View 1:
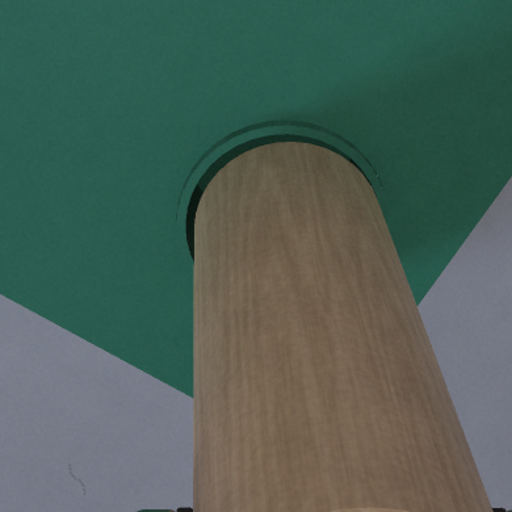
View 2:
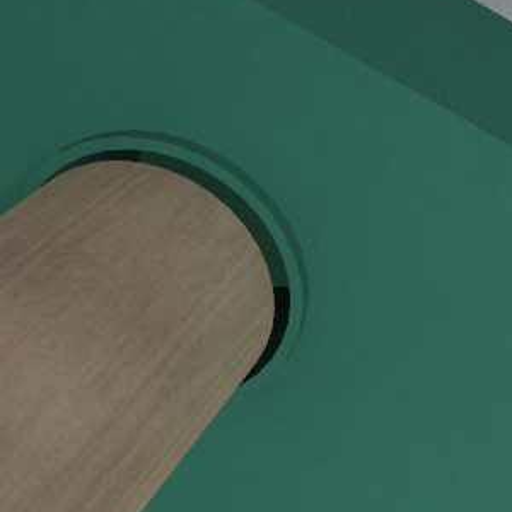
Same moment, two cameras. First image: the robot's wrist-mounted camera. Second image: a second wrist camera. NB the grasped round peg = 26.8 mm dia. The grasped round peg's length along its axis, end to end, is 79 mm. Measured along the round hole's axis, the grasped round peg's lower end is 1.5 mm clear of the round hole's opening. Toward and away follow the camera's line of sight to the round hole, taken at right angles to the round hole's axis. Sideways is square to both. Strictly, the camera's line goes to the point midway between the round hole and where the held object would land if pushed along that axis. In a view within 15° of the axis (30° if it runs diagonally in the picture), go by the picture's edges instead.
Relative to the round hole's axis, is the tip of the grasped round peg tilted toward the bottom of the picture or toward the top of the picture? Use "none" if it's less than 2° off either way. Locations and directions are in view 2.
none

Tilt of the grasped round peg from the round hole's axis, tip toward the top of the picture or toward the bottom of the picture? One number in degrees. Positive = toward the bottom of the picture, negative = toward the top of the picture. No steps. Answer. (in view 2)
0.3

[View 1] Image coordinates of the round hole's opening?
[283, 226]

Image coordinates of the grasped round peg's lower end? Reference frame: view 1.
[288, 230]

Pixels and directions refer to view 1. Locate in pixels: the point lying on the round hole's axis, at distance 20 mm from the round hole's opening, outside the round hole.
[294, 291]

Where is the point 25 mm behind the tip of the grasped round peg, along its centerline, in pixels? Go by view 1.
[303, 316]

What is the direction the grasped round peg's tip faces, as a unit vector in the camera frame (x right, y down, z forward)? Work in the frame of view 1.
[0.00, -0.27, 0.96]

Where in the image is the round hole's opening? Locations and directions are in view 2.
[156, 279]

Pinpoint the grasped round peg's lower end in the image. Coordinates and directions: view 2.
[145, 285]

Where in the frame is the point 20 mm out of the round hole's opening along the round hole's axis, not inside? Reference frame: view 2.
[77, 358]

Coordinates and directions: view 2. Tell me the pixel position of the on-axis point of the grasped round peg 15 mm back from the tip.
[85, 342]

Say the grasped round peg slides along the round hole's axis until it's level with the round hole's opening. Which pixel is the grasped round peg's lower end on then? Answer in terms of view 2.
[150, 280]

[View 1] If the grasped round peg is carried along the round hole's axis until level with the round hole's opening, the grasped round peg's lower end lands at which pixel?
[287, 225]
